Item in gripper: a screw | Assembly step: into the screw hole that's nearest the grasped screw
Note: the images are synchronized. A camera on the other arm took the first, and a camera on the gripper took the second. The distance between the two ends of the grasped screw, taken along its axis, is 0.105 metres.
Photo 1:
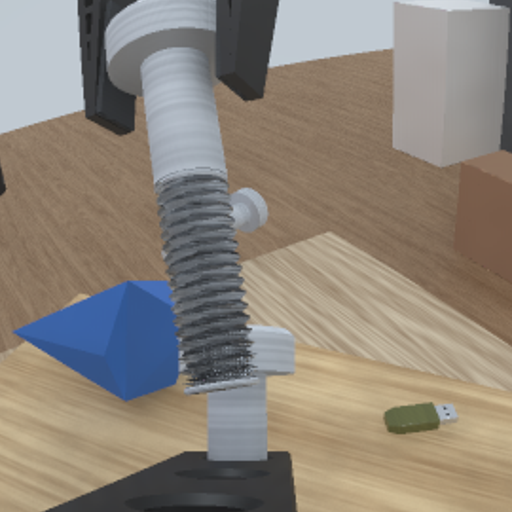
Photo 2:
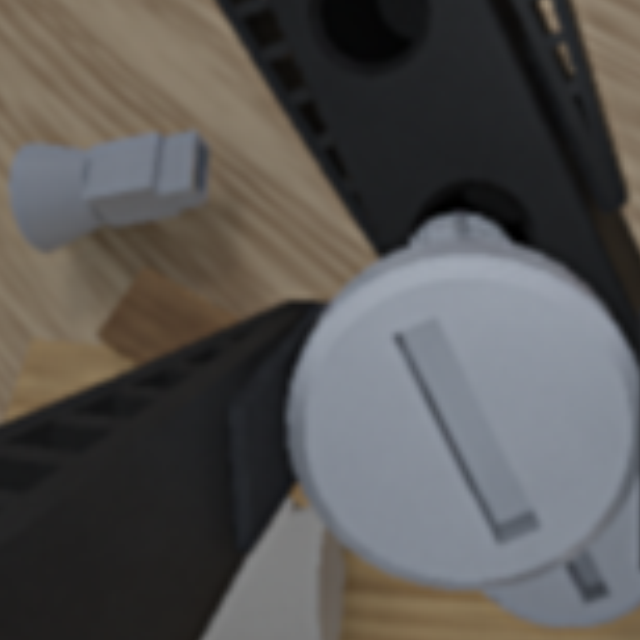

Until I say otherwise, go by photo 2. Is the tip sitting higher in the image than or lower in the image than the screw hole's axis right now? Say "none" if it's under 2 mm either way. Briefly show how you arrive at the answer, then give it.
Tip at [459, 266], screw hole at [474, 240]
Gap along the axis ≈ 21.0 mm
Pushed straight in, it lands at [473, 240]
Its miss has a component of 0.3 px up in the image
Scale that way ≈ 4.96 px/mm
Offset = 0.3 / 4.96 = 0.1 mm
So: none
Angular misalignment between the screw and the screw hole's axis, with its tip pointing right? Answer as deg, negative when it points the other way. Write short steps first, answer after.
Tip at [459, 266]
50 mm back along its center line: [462, 324]
If it were straight, that would be at [416, 348]
The difference has a component of 46.3 px right
At about 6.93 px/mm, that's 46.3 / 6.93 = 6.7 mm
Its rear end leans asin(6.7 / 50) = 8° that way, so its tip points left
So: -8
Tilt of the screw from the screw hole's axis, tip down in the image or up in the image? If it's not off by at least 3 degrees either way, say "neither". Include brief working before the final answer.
Tip at [459, 266]
50 mm back along its center line: [462, 324]
If it were straight, that would be at [416, 348]
The difference has a component of 24.9 px up in the image
At about 6.54 px/mm, that's 24.9 / 6.54 = 3.8 mm
Its rear end leans asin(3.8 / 50) = 4° that way, so its tip points down in the image
So: Down
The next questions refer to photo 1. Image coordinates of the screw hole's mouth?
[222, 473]
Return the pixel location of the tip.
[222, 389]
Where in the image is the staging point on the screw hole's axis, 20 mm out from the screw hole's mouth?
[222, 393]
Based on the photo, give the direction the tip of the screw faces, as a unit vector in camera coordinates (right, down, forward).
[0.16, 0.98, -0.10]
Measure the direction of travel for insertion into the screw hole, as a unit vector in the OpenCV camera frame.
[0.00, 0.99, -0.10]
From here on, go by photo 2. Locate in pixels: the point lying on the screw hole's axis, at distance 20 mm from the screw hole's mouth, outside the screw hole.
[461, 265]
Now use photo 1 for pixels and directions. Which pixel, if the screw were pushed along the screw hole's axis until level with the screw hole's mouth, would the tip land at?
[222, 473]
